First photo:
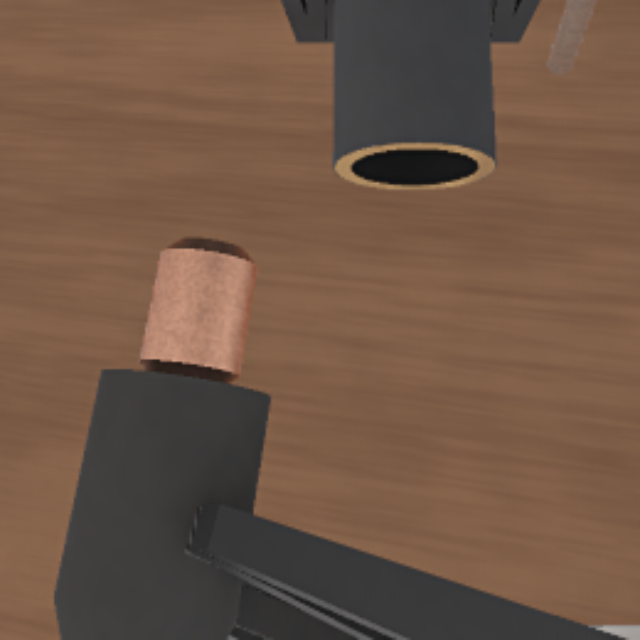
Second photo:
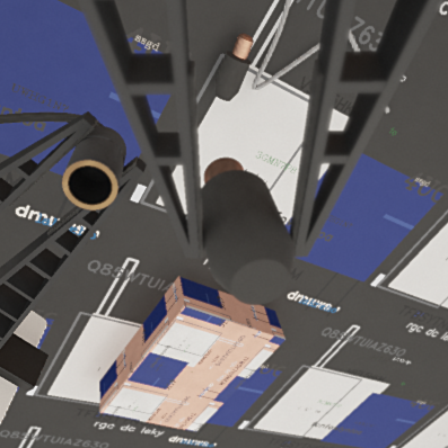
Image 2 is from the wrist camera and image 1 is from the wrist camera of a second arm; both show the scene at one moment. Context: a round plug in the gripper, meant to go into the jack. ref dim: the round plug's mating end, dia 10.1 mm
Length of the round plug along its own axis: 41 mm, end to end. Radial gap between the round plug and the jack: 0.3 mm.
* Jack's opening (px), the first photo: (414, 167)
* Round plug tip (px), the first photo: (212, 246)
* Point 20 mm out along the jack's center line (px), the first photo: (419, 418)
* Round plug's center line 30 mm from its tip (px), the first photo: (155, 558)
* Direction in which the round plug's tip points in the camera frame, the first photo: [0.13, -0.92, 0.37]
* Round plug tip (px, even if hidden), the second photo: (223, 172)
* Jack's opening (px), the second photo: (90, 185)
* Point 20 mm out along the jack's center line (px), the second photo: (76, 226)
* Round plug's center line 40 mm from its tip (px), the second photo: (258, 278)
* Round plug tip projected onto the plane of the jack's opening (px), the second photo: (222, 171)
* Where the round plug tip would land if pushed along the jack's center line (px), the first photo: (212, 240)
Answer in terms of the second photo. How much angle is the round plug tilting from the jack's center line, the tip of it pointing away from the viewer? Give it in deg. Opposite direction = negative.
-4
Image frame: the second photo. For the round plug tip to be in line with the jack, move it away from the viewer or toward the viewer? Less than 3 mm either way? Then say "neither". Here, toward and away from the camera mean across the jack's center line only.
Away
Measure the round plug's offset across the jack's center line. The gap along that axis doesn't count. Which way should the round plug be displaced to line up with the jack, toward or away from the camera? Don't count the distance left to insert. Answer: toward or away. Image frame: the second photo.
away
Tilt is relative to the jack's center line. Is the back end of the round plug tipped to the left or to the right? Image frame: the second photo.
right
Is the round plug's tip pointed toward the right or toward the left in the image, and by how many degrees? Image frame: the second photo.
Toward the left, 6°
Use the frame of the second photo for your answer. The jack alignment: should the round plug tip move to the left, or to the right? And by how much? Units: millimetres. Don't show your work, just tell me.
Left, 32 mm
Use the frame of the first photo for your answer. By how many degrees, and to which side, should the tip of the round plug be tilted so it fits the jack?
8° to the left
